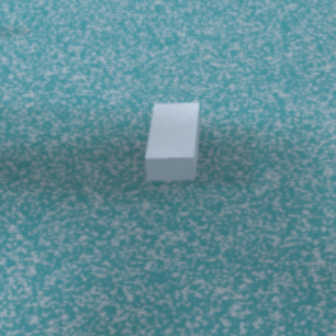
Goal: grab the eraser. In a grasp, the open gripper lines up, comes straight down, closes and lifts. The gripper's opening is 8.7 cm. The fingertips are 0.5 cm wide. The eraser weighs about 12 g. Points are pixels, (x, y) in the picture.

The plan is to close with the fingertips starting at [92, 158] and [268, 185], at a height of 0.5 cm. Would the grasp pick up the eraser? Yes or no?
No
